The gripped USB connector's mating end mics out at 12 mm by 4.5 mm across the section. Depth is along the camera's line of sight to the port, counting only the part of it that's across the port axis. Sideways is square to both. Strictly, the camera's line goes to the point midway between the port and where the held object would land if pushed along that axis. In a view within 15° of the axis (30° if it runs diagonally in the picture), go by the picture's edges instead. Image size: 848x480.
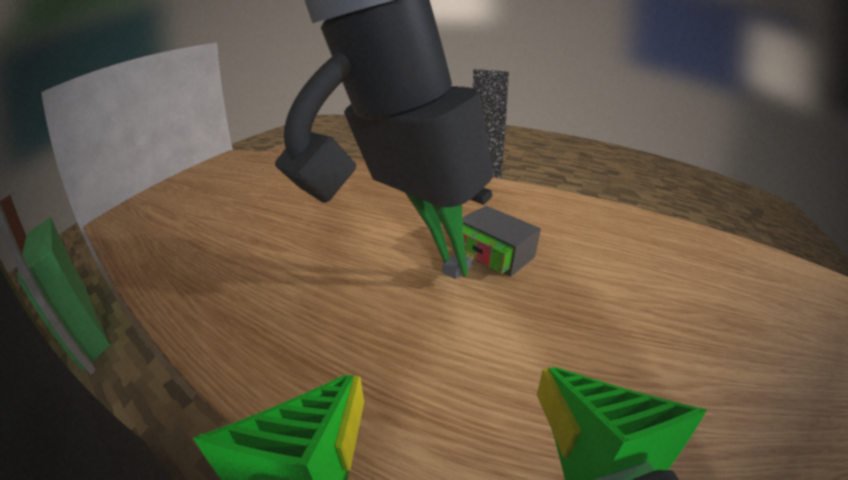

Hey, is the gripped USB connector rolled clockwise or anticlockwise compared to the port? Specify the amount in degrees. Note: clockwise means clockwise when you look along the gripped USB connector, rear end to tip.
Unclear from this view: probably between 19° clockwise and 9° anticlockwise. A closer look or another angle would help.

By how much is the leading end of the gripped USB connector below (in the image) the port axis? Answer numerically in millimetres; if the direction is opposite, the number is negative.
0.6

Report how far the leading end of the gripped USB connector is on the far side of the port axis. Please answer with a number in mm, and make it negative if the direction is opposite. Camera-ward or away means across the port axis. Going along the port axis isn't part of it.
3.8

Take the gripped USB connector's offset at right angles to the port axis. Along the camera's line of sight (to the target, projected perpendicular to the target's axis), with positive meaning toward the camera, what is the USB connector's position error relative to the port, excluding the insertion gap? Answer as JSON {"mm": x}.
{"mm": -3.8}

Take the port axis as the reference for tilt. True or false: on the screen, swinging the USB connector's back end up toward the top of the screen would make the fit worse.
False

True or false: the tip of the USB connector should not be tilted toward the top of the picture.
True

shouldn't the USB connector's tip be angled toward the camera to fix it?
yes

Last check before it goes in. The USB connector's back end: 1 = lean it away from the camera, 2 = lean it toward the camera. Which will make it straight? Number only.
1

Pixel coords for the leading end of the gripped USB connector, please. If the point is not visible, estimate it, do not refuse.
(471,254)

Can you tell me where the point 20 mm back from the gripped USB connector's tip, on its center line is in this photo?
(459,263)

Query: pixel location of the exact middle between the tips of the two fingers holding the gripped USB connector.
(456,270)

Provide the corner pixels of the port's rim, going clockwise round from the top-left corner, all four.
(472,245), (482,250), (482,254), (472,249)

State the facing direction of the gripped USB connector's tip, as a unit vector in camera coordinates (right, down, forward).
[0.64, -0.39, 0.66]

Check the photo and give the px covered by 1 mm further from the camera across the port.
0.7

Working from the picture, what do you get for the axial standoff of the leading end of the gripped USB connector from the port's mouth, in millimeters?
6.7

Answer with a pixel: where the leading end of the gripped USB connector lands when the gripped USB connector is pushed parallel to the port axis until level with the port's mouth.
(475,251)

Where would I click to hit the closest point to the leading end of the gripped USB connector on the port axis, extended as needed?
(473,252)

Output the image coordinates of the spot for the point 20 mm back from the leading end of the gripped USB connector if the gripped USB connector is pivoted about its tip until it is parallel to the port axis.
(457,262)
